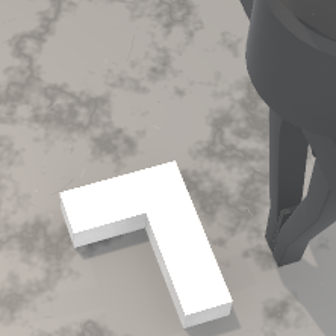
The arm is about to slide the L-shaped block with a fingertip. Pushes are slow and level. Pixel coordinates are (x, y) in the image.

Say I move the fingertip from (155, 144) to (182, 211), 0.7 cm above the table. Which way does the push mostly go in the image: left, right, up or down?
down

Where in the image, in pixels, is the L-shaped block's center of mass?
(154, 232)

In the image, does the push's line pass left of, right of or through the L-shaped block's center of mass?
Right of it

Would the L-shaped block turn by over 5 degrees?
Yes
